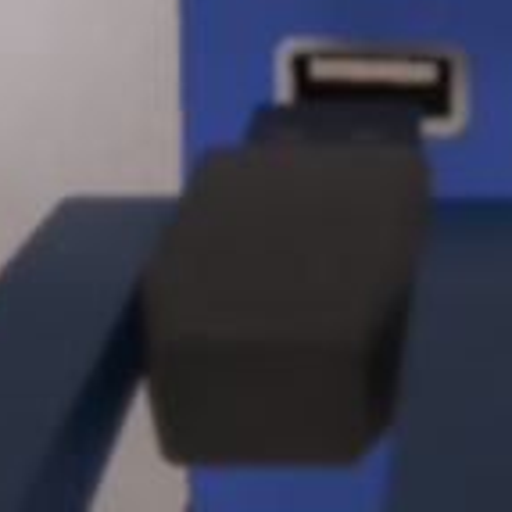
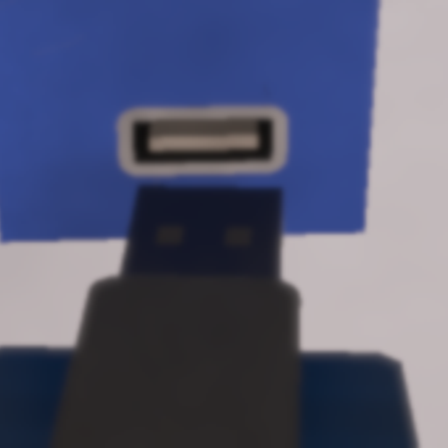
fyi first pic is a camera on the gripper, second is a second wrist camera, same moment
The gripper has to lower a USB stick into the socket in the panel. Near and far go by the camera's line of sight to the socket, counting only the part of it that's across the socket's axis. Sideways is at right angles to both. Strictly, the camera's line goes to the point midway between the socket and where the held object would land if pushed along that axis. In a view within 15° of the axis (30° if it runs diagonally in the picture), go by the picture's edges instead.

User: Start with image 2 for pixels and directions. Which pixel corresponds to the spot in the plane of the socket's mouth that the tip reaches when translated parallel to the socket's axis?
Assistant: (212, 140)
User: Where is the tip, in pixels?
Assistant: (211, 205)
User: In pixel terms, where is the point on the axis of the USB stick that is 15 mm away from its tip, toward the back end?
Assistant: (192, 359)
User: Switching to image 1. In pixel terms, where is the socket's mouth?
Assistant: (371, 85)
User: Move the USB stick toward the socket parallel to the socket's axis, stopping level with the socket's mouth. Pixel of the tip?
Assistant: (360, 85)
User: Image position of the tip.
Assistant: (340, 129)
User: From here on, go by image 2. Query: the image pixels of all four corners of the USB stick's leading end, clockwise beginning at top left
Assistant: (137, 182), (284, 185), (283, 227), (139, 224)
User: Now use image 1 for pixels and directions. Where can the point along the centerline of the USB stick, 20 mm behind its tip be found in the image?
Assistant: (295, 283)
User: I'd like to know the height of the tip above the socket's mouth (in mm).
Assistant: 7.9
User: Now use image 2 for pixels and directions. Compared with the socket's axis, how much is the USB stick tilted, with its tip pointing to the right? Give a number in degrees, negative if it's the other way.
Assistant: +4
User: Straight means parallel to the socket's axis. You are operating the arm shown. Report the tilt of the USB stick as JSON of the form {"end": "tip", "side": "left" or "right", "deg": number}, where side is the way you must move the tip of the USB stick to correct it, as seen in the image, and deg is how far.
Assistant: {"end": "tip", "side": "left", "deg": 4}
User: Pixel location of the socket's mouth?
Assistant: (203, 140)
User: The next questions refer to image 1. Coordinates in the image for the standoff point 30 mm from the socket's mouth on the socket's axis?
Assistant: (277, 300)
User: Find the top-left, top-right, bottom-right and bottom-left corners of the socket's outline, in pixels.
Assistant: (290, 50), (452, 57), (452, 120), (291, 113)
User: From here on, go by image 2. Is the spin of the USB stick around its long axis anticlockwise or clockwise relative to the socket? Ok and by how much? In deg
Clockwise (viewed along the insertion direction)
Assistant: 1° anticlockwise
